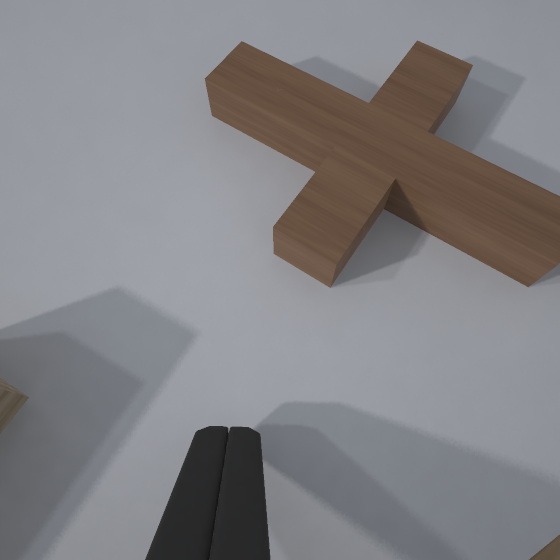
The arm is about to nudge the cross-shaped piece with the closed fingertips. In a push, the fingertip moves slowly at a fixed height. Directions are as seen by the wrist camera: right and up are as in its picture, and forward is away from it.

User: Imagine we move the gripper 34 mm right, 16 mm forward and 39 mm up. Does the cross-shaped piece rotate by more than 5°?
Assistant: No.

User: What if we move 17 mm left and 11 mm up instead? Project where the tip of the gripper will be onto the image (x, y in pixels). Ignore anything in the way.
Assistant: [138, 378]
